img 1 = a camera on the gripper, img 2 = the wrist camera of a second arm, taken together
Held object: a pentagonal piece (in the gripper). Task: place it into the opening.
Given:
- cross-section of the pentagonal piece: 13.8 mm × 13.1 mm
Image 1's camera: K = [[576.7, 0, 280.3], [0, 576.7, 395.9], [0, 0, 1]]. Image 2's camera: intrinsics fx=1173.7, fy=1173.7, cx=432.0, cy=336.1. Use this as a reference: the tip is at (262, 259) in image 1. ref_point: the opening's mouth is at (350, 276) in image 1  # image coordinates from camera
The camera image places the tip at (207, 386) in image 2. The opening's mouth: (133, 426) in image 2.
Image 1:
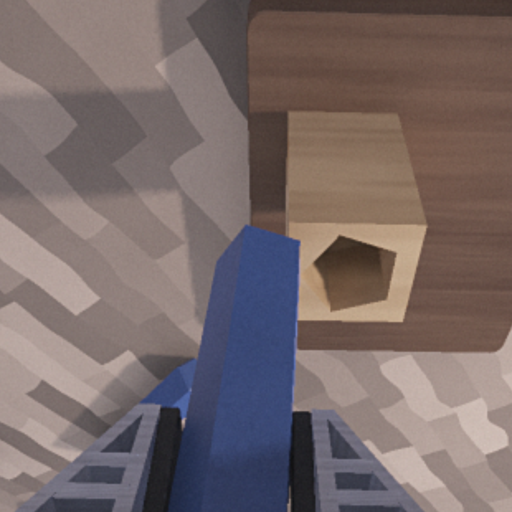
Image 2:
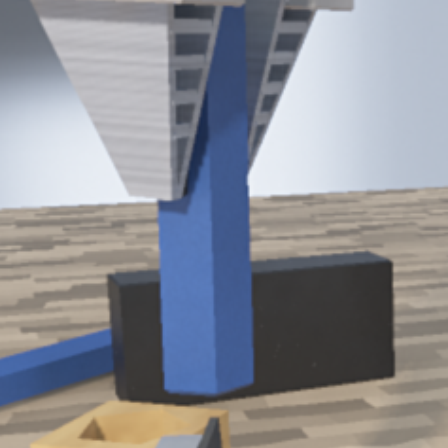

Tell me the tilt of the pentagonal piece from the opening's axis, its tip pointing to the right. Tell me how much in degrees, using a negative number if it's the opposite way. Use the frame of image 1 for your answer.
+3
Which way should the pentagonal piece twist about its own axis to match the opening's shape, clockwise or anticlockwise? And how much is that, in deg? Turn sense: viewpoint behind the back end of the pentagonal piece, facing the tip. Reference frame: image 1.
Clockwise, 2 degrees
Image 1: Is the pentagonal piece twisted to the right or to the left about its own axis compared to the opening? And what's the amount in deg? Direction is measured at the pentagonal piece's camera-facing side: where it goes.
Left, 2 degrees
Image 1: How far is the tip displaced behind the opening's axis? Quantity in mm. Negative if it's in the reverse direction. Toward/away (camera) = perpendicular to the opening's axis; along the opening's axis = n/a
-6.0
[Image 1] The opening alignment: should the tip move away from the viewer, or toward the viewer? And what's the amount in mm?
Away, 6.0 mm
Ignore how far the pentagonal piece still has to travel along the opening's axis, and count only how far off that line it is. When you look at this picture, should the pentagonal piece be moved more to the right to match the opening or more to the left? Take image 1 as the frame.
right
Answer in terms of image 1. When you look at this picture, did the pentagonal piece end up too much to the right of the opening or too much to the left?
left
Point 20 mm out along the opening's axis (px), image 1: (360, 365)
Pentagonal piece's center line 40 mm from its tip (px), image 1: (237, 478)
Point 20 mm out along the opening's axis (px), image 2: (123, 293)
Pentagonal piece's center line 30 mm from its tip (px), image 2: (201, 194)
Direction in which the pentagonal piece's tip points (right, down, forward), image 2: [-0.01, 0.98, 0.20]
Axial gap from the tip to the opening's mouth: 2.2 mm
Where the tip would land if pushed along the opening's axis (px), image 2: (207, 400)
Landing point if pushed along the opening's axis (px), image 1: (263, 251)
